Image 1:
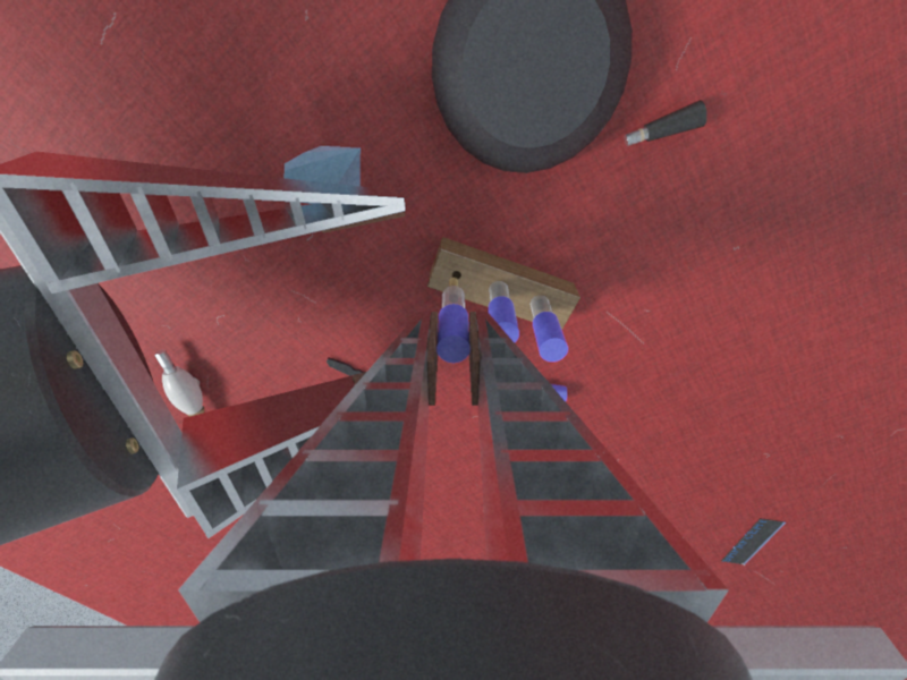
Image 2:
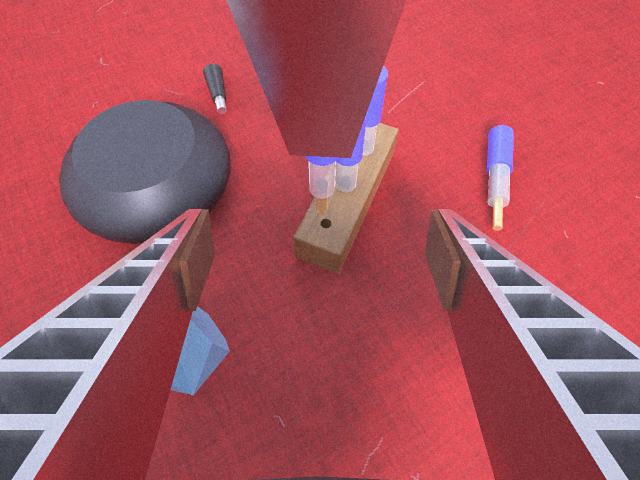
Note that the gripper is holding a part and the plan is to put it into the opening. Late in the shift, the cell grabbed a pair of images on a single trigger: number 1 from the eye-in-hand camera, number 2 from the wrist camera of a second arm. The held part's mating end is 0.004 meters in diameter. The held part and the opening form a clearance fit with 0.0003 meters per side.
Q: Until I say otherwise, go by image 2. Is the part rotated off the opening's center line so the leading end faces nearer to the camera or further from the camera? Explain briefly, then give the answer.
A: Leading end at (321, 210)
20 mm back along its center line: (322, 176)
If it were straight, that would be at (321, 177)
The difference has a component of 1.5 px further from the camera
At about 2.37 px/mm, that's 1.5 / 2.37 = 0.6 mm
Its back end leans asin(0.6 / 20) = 2° that way, so its leading end points nearer to the camera
Answer: nearer

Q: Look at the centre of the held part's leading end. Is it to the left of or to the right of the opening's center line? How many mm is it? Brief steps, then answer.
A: Leading end at (321, 210), opening at (326, 223)
Gap along the axis ≈ 10.8 mm
Pushed straight in, it lands at (321, 225)
Its miss has a component of 4.0 px to the left
Scale that way ≈ 2.52 px/mm
Offset = 4.0 / 2.52 = 1.6 mm
Answer: 1.6 mm left

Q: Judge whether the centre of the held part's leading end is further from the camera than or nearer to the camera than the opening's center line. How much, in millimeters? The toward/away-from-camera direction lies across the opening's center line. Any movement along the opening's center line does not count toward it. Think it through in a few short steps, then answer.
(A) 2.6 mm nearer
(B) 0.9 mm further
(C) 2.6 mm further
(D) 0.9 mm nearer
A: Image 2: leading end at (321, 210), opening at (326, 223)
Image 1: leading end at (453, 281), opening at (456, 275)
Let g be the gap along the axis, d the offset away from image 2's camera, and s the offset to the right in image 2
s ≈ -1.6 mm
In image 2 it looks 4.8 mm out along the axis: 0.53 g + 0.85 d + 0.01 s = 4.8
In image 1 it looks -1.1 mm across the axis (right is positive): 0.99 d + 0.11 s = -1.1
Solving: g = 10.6 mm, d = -0.9 mm
Answer: D
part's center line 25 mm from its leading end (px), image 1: (453, 308)
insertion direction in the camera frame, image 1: [0.03, -0.53, 0.84]
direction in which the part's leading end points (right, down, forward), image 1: [0.00, -0.54, 0.84]
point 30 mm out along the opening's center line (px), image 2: (326, 176)
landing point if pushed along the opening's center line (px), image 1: (454, 272)
